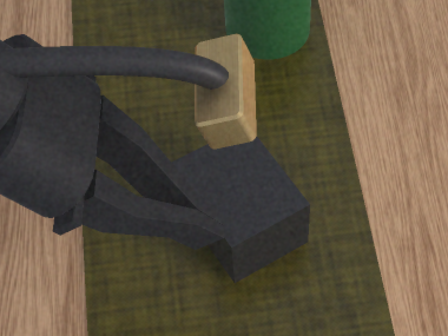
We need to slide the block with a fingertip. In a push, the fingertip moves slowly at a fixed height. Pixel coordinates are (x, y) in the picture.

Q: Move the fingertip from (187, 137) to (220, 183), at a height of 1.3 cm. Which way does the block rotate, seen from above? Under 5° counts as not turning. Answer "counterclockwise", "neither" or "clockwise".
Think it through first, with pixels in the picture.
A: In the picture, it goes mostly down.
The center of mass is at (241, 203). Projected to the push's height, it's at (241, 212).
The push's line passes through the center of mass.
Pushing down, through the center of mass, slides it with almost no turn.
Answer: neither
